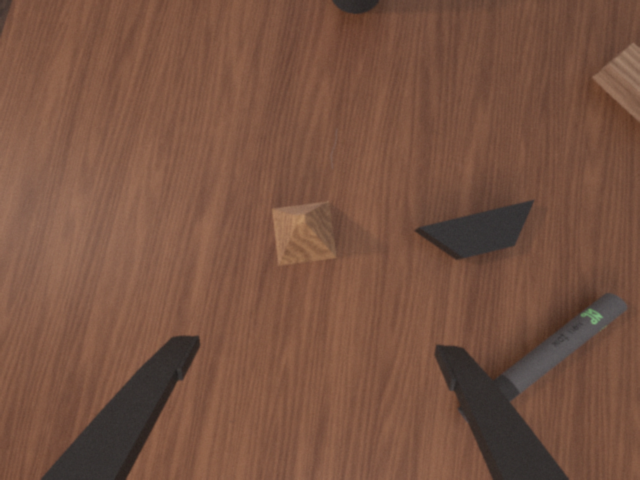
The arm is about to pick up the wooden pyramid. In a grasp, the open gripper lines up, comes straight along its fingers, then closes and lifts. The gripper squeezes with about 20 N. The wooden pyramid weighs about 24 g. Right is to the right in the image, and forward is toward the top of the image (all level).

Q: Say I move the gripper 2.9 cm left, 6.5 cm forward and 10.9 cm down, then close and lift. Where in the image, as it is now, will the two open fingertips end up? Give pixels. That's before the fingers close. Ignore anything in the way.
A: (215, 223) and (338, 227)

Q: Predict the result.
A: It's held firmly, and lifts cleanly.
